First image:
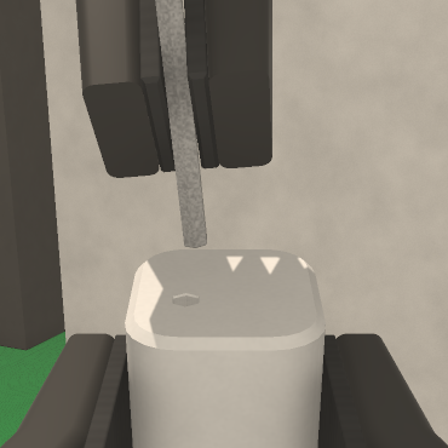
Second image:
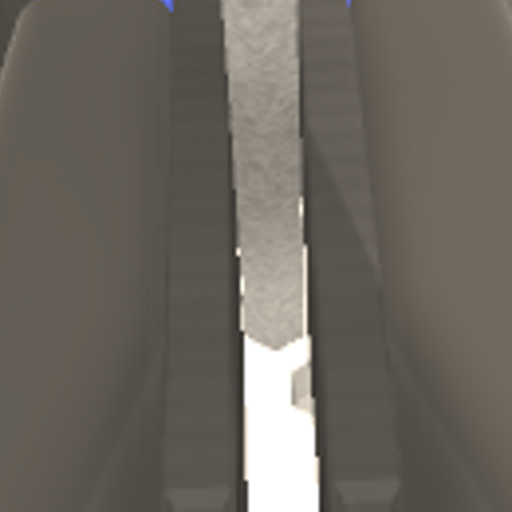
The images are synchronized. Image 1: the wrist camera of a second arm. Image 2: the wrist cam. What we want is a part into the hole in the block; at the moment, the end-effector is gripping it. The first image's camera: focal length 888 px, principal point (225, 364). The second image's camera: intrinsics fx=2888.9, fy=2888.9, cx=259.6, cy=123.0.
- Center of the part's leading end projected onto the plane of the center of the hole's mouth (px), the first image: (197, 299)
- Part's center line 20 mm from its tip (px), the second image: (266, 130)
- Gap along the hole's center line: 8.1 mm
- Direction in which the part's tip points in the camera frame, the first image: [0.09, 0.86, 0.50]
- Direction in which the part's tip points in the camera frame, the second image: [0.02, 0.47, 0.88]
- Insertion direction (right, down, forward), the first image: [0.00, 0.86, 0.50]
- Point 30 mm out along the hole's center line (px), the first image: (179, 70)
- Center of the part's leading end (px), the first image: (196, 243)

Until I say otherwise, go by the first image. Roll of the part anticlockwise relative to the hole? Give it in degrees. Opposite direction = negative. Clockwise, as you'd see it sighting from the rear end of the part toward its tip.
-2
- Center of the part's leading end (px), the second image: (275, 322)

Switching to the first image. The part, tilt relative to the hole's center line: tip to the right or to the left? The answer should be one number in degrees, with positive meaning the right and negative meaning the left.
5

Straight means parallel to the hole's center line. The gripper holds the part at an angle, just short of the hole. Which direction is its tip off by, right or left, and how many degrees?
Right, 5 degrees
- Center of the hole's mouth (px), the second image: (321, 384)
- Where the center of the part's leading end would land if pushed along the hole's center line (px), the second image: (291, 387)
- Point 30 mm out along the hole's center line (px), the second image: (256, 106)
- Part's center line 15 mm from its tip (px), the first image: (183, 129)
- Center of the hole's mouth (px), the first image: (185, 299)
